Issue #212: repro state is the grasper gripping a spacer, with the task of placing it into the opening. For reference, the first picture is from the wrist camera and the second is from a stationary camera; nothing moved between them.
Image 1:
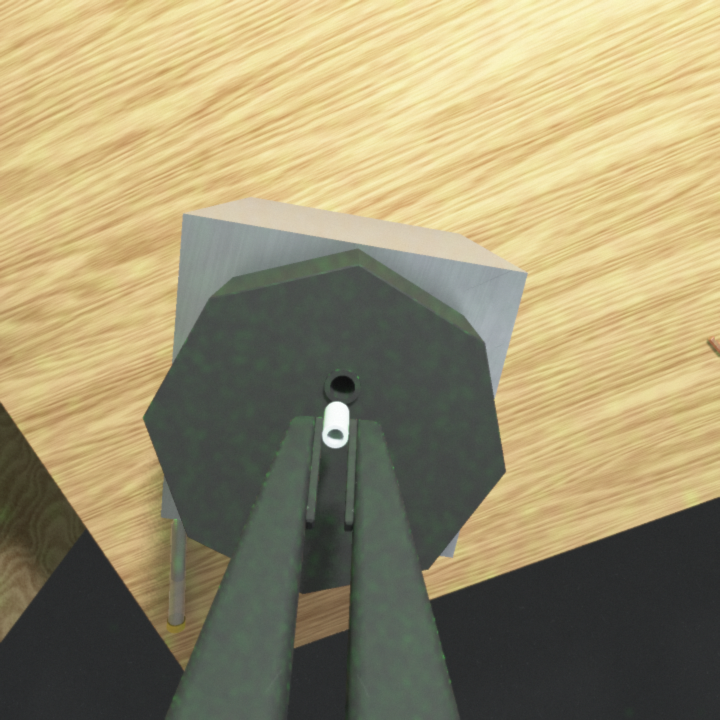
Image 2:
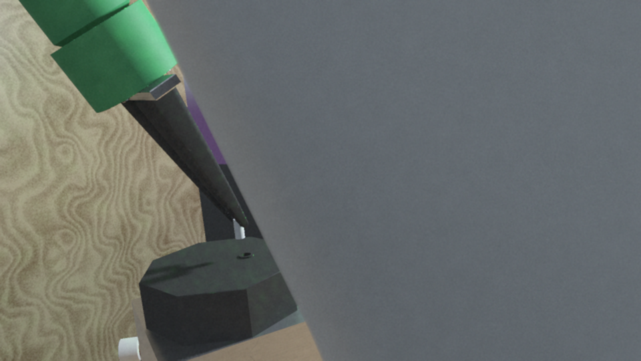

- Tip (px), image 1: (336, 413)
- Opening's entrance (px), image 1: (342, 387)
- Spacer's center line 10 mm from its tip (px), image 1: (335, 429)
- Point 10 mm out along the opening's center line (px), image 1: (341, 400)
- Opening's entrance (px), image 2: (246, 254)
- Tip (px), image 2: (240, 237)
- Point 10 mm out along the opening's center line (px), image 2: (244, 241)
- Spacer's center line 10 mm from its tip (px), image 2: (238, 224)
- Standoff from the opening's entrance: 13 mm
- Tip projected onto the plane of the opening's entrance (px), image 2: (242, 254)
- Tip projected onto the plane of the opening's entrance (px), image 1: (338, 395)
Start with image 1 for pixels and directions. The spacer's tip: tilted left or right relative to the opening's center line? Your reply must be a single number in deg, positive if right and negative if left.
0
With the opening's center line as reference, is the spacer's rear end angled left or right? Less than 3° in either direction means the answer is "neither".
neither
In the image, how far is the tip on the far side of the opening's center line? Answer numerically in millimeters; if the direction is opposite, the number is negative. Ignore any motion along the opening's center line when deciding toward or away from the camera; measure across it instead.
3
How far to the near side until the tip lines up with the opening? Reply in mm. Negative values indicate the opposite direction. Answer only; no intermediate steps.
3
